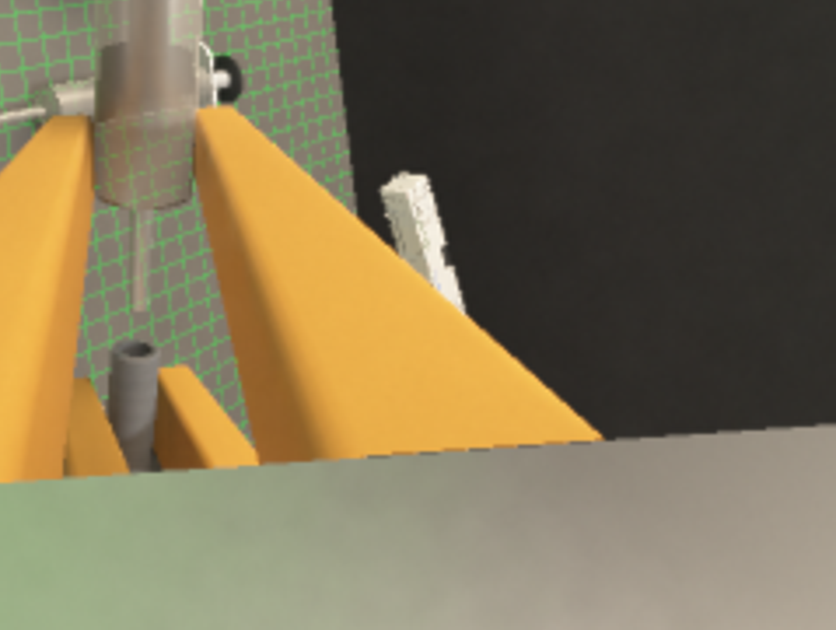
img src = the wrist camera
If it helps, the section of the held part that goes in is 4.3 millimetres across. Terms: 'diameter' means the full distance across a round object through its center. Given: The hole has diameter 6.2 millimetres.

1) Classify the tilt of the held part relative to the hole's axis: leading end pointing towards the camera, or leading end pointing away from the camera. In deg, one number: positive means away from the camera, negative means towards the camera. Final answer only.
+6
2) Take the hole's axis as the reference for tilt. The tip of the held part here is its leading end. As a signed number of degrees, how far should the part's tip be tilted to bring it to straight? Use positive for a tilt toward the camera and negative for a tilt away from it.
+6°
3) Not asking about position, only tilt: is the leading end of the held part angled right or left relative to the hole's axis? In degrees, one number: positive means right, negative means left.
+2
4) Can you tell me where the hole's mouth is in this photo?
(135, 349)
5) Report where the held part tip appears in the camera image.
(138, 307)
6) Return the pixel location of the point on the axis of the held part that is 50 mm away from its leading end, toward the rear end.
(147, 40)
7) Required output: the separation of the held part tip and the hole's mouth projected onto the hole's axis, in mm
8 mm
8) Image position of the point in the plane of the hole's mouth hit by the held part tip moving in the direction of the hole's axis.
(135, 349)
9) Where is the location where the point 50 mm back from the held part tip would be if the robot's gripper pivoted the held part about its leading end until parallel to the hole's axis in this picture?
(158, 36)
